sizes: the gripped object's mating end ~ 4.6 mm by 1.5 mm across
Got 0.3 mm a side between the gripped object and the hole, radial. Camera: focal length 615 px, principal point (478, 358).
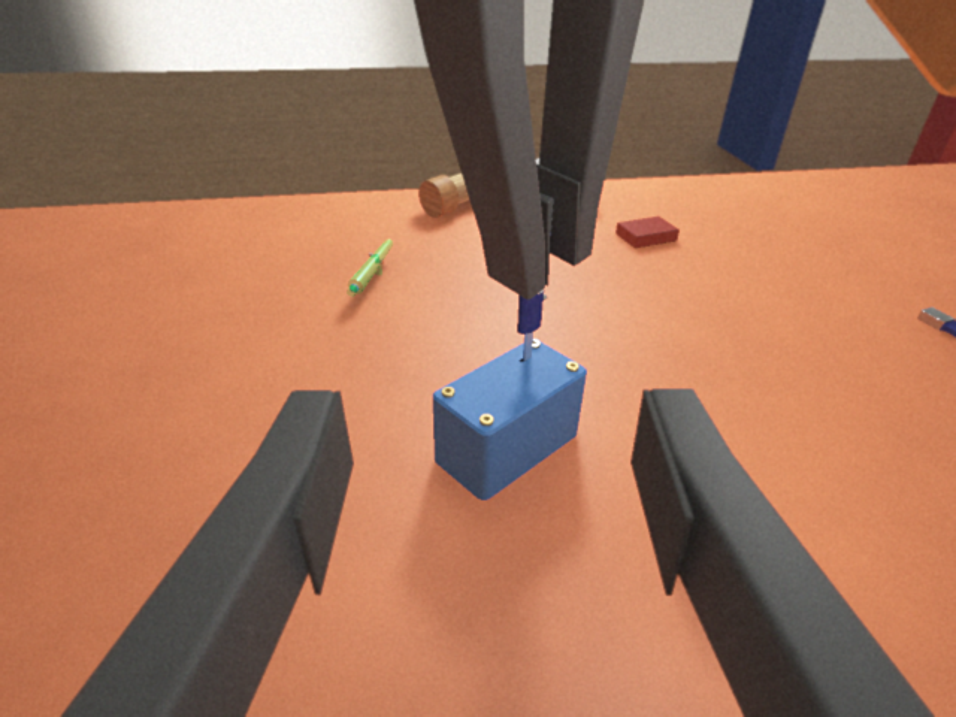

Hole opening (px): (523, 359)
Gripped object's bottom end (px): (527, 358)
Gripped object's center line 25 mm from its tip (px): (530, 308)
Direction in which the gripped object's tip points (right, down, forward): [0.00, 0.79, 0.62]
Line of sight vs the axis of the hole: 54°
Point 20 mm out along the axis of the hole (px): (527, 319)
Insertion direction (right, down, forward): [-0.02, 0.80, 0.60]

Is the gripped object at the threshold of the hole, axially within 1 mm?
Yes
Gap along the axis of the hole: 0 mm
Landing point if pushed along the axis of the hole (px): (527, 359)

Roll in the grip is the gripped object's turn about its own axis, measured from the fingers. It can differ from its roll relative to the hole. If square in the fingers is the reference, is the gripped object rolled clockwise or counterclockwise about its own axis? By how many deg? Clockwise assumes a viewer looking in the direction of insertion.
Unclear from this view: somewhere between 24° clockwise and 30° counterclockwise. A closer look or another angle would help.

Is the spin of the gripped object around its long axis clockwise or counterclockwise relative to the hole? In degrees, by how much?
Hard to tell from this view: probably between 19° clockwise and 35° counterclockwise. A closer look or another angle would help.

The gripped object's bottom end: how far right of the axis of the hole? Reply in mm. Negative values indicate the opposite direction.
1

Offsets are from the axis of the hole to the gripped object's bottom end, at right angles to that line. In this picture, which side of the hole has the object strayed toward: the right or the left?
It has strayed toward the right.
